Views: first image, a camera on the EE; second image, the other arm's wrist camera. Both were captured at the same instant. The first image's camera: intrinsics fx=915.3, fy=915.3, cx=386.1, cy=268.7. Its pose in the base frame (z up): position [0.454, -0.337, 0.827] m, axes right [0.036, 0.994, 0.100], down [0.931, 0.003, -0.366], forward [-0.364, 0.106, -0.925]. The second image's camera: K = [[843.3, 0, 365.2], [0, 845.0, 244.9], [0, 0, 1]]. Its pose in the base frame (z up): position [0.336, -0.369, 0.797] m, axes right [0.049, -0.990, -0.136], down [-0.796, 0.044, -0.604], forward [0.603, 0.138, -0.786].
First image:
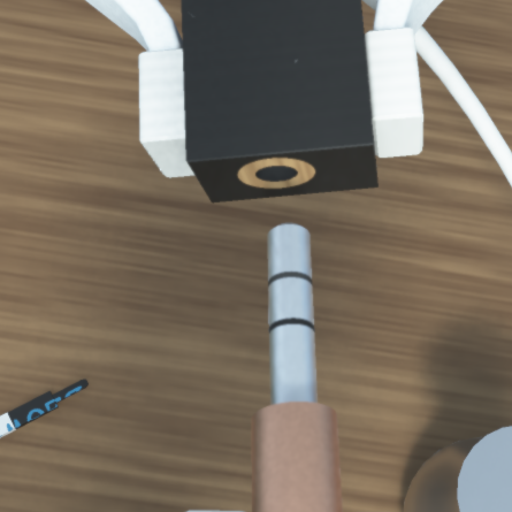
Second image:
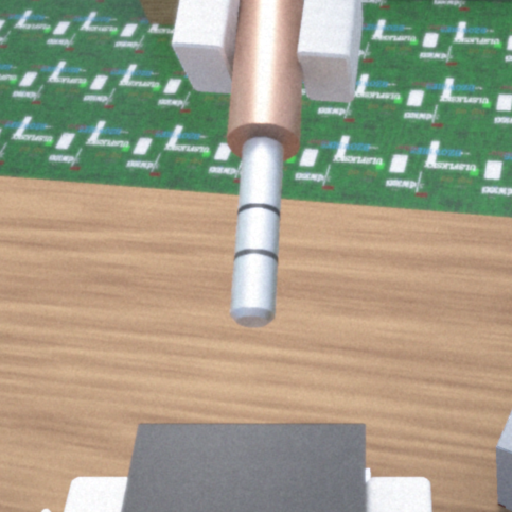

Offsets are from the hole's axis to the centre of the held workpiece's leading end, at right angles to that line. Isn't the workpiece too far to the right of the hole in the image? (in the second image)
No
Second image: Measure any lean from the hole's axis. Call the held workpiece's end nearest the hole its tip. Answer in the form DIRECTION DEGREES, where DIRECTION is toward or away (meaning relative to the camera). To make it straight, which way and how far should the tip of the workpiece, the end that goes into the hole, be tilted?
toward 14.5
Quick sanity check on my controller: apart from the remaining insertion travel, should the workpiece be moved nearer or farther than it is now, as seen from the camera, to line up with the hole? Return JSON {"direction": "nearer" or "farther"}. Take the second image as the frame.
{"direction": "farther"}
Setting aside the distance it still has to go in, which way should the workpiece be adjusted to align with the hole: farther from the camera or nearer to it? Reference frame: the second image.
Farther
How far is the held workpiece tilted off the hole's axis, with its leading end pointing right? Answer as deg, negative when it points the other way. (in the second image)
2.3
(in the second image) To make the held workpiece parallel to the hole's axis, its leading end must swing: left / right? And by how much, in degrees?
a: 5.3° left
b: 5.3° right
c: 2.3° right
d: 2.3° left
d
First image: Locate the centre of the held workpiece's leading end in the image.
[288, 230]
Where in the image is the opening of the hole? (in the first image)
[276, 173]
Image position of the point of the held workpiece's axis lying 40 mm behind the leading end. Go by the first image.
[296, 491]
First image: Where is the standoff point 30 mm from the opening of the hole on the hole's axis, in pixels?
[287, 350]
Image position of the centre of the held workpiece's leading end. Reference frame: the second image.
[252, 321]
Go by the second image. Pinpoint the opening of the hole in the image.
[270, 453]
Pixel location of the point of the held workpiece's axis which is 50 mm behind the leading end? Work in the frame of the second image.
[269, 44]
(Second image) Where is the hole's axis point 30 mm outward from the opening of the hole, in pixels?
[284, 286]
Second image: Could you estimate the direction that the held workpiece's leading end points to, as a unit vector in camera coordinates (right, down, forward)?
[0.00, 0.89, -0.46]
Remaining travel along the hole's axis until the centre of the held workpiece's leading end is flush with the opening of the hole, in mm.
14 mm
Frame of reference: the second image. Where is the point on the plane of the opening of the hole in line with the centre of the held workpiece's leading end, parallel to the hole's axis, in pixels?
[242, 409]
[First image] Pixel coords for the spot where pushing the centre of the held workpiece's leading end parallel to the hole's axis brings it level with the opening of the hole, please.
[283, 144]
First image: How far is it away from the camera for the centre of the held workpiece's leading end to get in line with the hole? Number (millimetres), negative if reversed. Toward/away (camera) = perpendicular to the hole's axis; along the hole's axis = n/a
12
